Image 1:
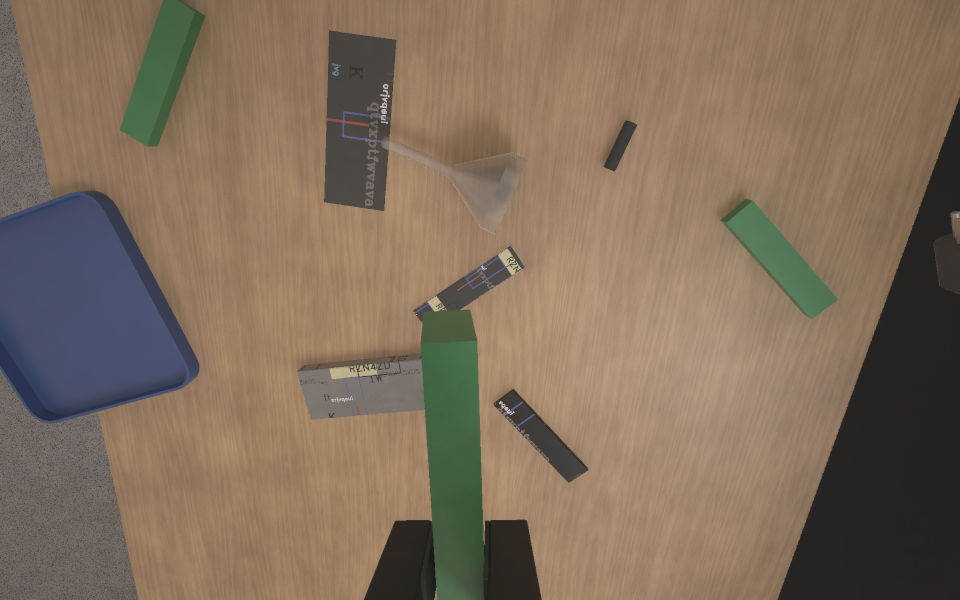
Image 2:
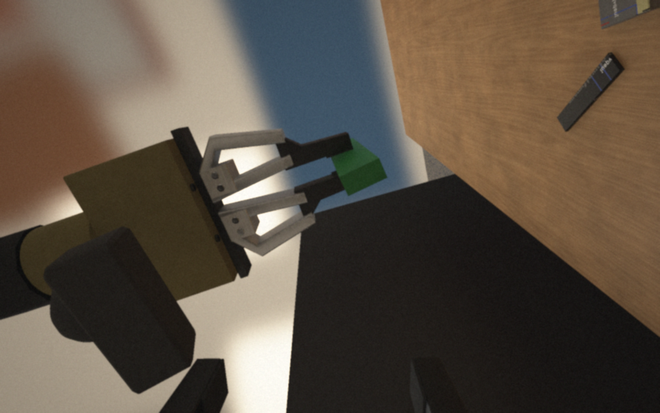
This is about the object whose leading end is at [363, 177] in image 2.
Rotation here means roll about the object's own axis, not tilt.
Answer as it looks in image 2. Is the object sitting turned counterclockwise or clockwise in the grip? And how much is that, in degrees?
Counterclockwise, 7 degrees
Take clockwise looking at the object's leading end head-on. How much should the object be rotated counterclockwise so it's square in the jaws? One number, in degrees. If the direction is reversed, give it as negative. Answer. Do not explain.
-7
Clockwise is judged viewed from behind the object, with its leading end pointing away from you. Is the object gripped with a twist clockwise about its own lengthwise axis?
Yes
